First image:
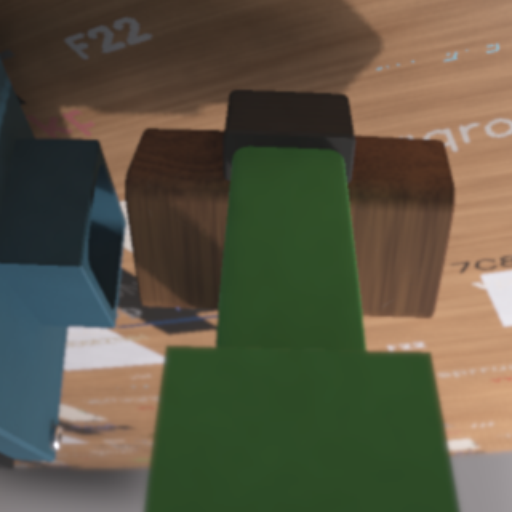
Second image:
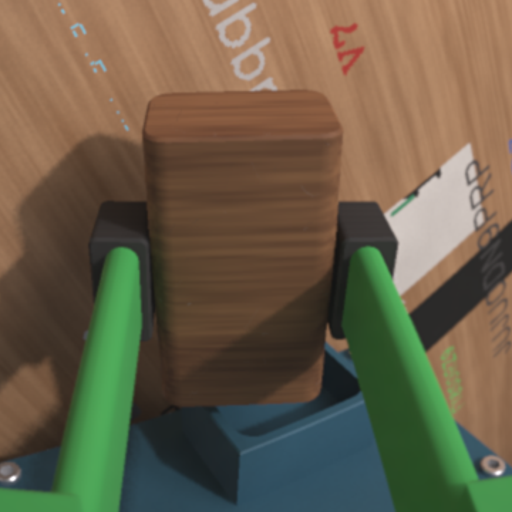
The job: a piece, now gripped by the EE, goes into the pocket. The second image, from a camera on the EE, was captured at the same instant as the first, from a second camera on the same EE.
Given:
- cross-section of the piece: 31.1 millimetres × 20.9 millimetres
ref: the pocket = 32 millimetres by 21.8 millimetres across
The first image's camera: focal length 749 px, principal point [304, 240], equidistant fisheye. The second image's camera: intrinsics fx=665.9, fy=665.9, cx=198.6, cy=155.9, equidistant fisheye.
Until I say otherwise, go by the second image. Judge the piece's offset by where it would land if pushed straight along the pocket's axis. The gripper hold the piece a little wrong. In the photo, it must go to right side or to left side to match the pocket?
Right side
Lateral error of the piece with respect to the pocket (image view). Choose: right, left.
Left
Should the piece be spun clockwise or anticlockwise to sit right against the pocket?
anticlockwise
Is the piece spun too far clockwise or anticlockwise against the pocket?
clockwise
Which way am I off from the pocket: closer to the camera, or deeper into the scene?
Closer to the camera.
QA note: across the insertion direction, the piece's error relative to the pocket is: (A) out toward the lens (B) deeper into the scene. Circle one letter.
A
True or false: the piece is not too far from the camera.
True
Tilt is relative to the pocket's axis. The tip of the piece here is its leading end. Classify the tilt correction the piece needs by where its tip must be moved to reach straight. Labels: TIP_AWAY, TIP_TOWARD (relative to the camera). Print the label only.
TIP_TOWARD
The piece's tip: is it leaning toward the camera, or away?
away
